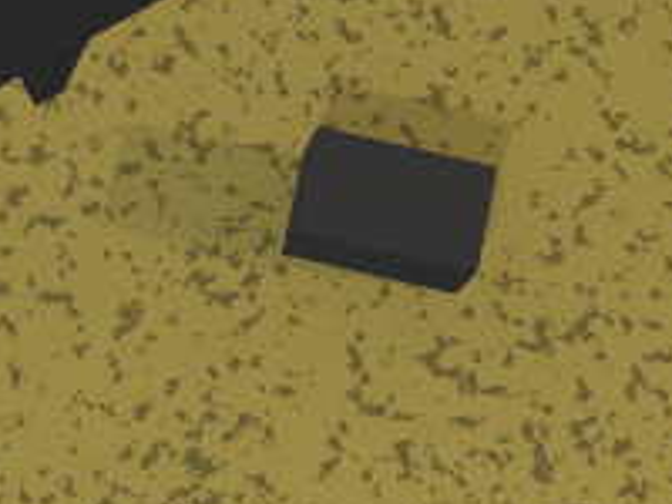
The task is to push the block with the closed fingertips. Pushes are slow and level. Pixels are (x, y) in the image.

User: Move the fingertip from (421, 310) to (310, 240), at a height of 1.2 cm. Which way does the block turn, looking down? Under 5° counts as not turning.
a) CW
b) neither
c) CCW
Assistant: a
